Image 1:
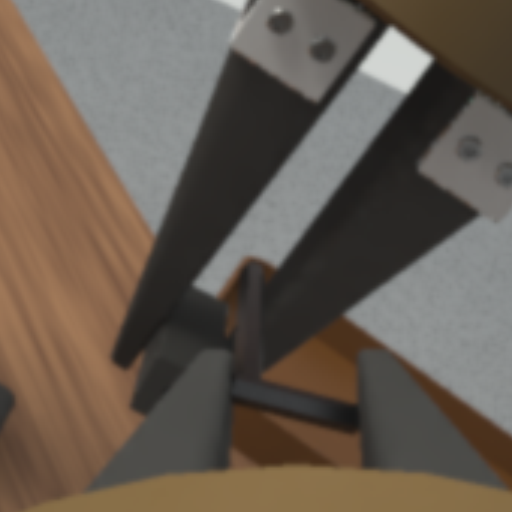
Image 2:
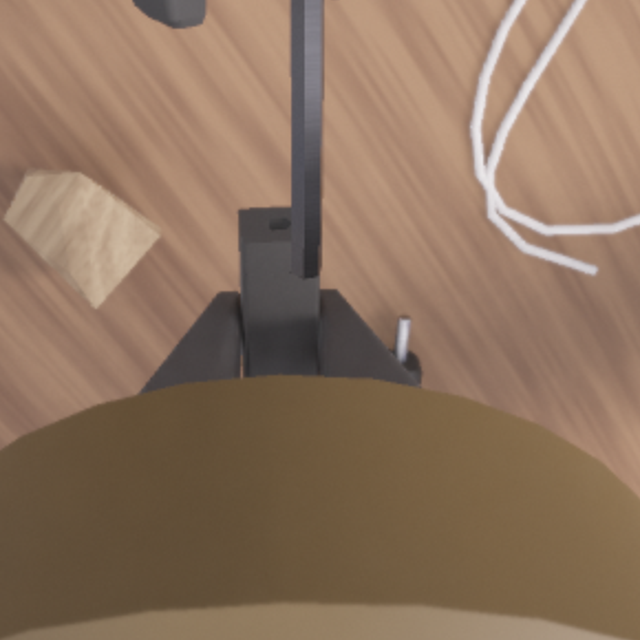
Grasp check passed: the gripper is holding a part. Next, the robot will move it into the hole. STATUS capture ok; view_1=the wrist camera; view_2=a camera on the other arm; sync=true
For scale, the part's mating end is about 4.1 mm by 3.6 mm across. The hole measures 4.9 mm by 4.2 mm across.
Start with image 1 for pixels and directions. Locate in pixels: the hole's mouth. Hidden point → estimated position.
(174, 397)

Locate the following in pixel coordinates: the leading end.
(252, 272)

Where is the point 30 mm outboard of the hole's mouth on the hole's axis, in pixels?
(158, 483)

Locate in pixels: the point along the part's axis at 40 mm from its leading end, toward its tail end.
(247, 378)

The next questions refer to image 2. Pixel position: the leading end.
(306, 272)

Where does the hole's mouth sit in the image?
(278, 223)

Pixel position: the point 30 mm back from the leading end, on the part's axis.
(307, 52)

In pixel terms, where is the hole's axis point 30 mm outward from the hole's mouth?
(276, 49)

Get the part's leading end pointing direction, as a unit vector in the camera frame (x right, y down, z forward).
[0.01, 0.87, 0.49]

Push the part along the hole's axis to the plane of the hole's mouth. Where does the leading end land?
(306, 333)

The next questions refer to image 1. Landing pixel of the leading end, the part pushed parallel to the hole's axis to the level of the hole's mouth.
(254, 251)

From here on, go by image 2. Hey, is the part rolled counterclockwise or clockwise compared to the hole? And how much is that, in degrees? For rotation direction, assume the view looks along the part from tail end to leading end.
Hard to tell from this view: probably between 10.0° clockwise and 23.0° counterclockwise. A closer look or another angle would help.

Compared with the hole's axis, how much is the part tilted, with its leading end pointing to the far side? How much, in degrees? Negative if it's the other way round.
0.7

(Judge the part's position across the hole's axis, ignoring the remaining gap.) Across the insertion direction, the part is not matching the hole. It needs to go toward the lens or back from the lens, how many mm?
Back from the lens, 31.1 mm.

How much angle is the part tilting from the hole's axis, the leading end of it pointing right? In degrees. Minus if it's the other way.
0.3
